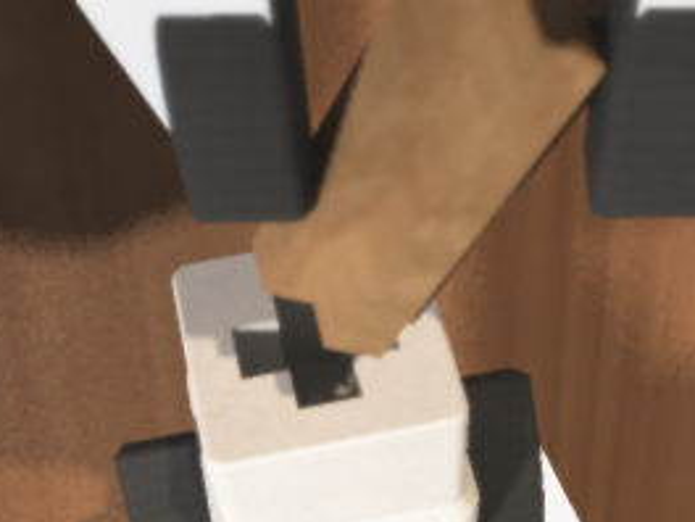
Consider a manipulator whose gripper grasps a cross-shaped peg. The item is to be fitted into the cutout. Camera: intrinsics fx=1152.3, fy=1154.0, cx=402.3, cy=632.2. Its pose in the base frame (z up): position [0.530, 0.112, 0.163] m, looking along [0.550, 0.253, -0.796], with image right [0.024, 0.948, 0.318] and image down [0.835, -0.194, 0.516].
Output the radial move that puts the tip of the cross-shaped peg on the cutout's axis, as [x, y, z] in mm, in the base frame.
[-1.9, -1.6, -3.8]
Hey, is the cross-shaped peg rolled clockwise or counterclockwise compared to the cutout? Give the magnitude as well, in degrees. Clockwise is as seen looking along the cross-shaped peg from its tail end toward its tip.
Counterclockwise, 0.3°
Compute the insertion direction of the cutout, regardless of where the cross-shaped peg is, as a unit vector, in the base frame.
[0.85, 0.17, -0.50]
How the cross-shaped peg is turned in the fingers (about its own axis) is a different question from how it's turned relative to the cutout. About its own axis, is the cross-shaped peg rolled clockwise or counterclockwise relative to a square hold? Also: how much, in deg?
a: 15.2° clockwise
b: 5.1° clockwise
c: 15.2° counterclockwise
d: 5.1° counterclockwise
c
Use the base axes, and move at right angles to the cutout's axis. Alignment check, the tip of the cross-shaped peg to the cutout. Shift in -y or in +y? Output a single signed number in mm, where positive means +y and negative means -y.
-1.6
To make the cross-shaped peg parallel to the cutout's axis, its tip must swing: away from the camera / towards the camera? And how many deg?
Away, 2.1°
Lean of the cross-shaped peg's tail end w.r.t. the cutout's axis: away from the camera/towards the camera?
Away
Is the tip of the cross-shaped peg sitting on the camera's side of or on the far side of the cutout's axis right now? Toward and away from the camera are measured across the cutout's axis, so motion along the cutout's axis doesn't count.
Camera's side
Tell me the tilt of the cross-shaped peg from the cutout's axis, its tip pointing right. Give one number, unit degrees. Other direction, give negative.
-31.9
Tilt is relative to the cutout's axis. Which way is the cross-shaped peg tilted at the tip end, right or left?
Left
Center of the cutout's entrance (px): (315, 338)
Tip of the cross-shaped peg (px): (333, 286)
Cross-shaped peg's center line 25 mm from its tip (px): (499, 43)
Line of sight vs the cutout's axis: 39.5°
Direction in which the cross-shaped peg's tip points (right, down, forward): [-0.50, 0.45, 0.74]
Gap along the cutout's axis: 11.2 mm
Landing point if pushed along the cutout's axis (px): (342, 369)
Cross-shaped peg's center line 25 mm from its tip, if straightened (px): (305, 21)
